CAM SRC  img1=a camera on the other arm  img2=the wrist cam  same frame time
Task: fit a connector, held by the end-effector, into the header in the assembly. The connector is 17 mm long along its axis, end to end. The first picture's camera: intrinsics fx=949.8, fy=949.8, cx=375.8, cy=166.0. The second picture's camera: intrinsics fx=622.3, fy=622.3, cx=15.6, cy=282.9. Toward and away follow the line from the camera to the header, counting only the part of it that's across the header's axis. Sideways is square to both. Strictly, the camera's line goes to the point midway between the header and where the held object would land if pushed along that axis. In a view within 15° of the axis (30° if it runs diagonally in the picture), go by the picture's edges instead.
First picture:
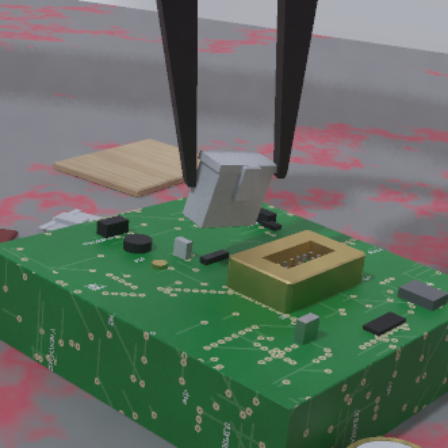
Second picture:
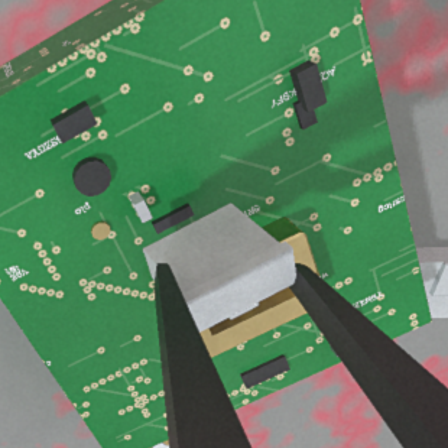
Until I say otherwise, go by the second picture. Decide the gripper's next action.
Tilt the connector's rear end 6° left and 11° towards the camera, pivoting on its leading end. Turn it 5° counterclockwise, as seen from its rear end. Shift the connector 0.0016 m right and 0.0224 m away from the camera. Then slide it straight in.
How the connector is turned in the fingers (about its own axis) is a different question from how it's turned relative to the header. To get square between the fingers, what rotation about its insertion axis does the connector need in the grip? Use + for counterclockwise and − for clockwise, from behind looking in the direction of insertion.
-22°
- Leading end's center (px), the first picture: (218, 220)
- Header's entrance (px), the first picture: (299, 254)
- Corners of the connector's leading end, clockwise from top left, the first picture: (181, 214), (235, 212), (254, 226), (200, 229)
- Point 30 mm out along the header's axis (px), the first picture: (315, 135)
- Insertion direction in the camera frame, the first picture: [-0.14, 0.95, 0.28]
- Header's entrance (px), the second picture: (247, 302)
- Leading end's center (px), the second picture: (190, 240)
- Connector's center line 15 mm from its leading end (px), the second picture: (235, 285)
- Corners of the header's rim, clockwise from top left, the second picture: (199, 308), (285, 266), (296, 296), (212, 336)
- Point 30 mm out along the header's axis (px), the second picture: (323, 399)
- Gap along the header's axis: 0.0028 m
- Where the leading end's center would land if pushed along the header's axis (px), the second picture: (185, 233)
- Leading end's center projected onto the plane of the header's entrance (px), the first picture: (217, 231)
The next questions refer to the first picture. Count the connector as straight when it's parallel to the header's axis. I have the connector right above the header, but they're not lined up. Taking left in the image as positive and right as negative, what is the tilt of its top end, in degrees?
-12°
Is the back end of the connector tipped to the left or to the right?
right
